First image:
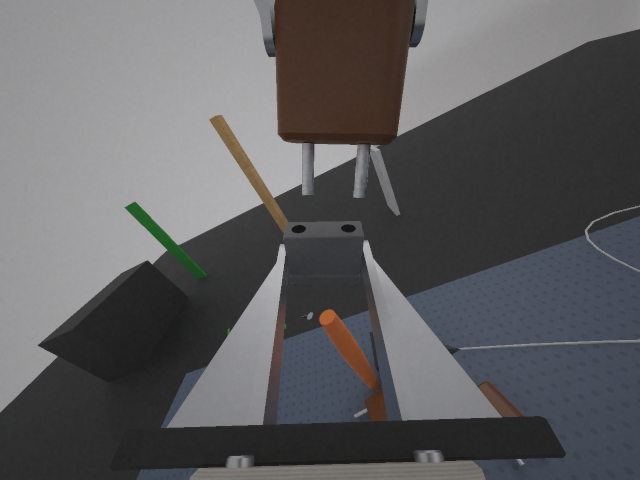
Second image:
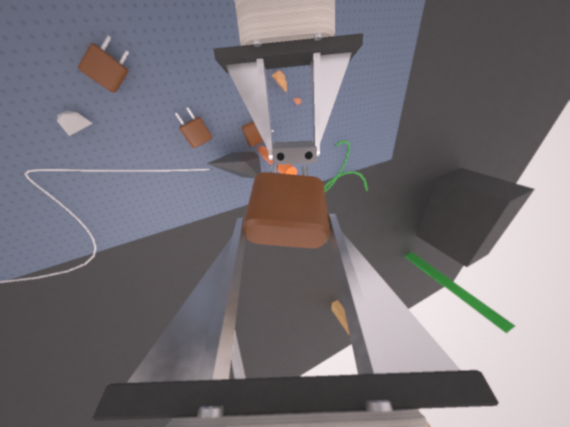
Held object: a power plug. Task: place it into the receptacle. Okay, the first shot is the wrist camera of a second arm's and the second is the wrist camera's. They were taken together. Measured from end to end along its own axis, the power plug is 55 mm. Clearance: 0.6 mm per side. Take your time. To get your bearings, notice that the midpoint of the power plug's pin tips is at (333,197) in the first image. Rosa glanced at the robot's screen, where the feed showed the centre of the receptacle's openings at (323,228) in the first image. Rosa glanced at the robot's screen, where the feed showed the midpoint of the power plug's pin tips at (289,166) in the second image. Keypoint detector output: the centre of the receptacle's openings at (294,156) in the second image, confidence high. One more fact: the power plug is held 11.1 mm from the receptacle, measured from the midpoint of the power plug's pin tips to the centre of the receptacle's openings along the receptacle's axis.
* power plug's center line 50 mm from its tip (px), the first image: (342,24)
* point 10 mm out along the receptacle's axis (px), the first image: (322,205)
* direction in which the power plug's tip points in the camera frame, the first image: [-0.03, 0.94, 0.33]
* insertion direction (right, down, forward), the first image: [0.04, 0.80, 0.60]
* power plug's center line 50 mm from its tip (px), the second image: (286,228)
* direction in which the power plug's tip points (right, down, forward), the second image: [0.05, -0.73, 0.68]
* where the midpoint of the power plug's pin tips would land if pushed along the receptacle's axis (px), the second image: (289,162)
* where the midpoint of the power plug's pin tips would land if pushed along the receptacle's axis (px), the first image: (333,222)
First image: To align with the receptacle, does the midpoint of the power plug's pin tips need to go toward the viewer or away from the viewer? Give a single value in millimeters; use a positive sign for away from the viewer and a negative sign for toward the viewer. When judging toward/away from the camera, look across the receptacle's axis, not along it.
-4
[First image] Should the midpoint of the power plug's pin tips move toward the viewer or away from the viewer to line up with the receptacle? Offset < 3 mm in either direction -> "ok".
toward
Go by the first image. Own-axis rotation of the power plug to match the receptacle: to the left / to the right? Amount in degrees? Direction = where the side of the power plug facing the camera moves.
right, 7°
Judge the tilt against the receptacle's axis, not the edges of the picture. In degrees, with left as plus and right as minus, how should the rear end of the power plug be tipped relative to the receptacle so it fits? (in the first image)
+4°
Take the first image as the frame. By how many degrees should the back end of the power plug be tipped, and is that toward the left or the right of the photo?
4°, toward the left.
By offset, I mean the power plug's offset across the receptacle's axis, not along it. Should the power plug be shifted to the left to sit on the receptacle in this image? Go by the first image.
Yes
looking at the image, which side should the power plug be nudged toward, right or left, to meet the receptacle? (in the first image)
left
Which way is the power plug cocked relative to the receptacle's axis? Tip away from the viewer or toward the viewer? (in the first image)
toward
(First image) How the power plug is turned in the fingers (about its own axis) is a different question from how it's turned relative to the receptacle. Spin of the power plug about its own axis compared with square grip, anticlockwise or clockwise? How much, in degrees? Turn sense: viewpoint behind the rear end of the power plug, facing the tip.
clockwise, 6°
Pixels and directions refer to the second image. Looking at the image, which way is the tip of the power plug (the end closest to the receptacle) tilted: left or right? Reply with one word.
right
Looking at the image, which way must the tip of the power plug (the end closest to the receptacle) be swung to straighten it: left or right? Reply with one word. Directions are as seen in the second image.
left
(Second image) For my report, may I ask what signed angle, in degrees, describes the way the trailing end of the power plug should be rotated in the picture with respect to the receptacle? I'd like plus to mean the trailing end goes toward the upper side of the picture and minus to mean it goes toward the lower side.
+18°
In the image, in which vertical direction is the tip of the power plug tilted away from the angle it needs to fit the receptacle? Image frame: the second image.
Up
